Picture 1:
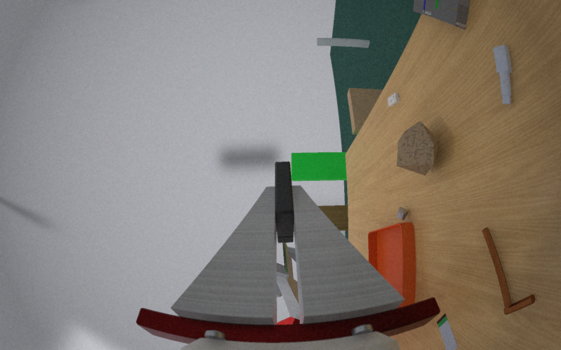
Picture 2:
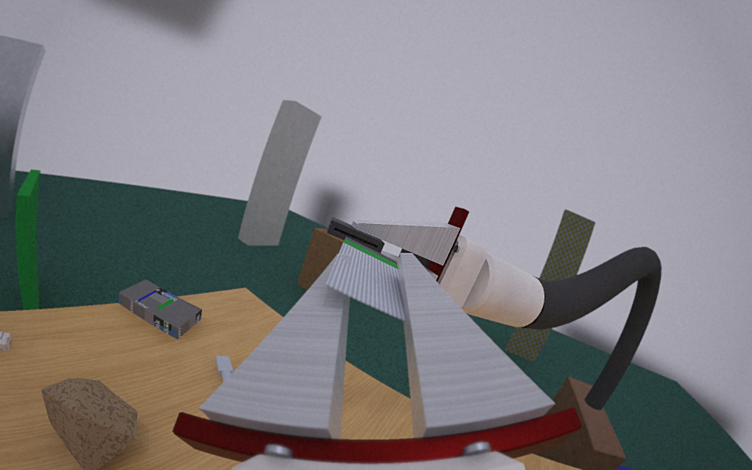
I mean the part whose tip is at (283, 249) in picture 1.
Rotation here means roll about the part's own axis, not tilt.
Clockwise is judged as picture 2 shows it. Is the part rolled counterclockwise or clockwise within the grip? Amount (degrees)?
clockwise, 28°
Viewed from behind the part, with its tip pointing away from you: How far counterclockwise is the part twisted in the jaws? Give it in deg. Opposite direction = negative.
-28
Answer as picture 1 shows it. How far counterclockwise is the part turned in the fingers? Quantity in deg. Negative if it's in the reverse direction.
+28
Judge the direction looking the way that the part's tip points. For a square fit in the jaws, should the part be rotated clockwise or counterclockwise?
counterclockwise
